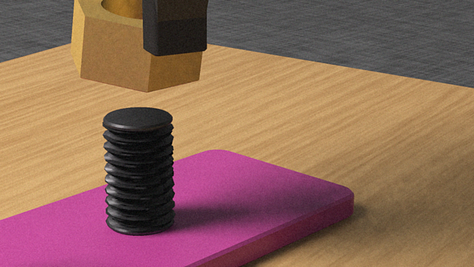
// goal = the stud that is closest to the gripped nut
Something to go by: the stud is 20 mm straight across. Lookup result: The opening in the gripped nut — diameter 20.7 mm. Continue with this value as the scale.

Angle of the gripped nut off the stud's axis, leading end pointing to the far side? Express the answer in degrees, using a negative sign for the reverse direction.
6
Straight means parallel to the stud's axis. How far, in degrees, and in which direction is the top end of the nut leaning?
7° to the right
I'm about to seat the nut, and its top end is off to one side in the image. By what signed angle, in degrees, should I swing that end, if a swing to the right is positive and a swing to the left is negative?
-7°
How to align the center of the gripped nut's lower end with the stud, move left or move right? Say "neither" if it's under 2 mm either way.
neither
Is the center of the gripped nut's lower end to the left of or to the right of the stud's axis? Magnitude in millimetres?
1 mm left
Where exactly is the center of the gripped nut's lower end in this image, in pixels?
(134, 67)
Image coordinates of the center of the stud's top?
(137, 116)
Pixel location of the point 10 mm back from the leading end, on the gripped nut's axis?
(137, 32)
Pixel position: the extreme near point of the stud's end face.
(138, 126)
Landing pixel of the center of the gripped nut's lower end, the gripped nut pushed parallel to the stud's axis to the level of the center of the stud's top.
(135, 117)
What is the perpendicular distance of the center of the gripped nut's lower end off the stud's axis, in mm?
1
